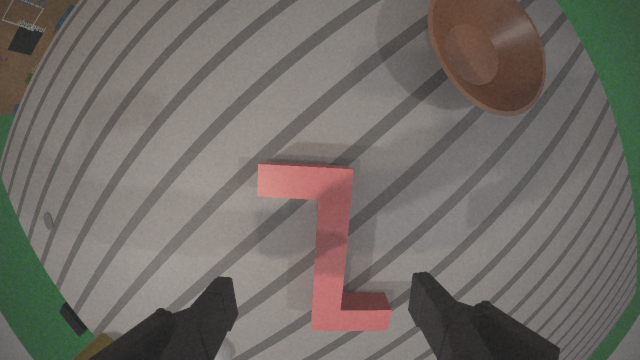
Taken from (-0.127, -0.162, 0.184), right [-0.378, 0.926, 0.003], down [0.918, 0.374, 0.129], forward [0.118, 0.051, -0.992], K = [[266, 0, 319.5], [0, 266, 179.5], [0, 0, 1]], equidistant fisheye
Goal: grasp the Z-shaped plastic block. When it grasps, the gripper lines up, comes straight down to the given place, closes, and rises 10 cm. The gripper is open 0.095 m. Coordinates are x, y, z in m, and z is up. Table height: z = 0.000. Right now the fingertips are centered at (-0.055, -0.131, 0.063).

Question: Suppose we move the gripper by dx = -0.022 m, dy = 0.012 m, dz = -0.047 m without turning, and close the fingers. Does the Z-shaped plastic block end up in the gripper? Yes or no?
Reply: Yes

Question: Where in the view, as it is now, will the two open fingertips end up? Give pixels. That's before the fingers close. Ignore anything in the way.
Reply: (280, 242) and (417, 237)

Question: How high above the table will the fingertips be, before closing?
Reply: 0.016 m
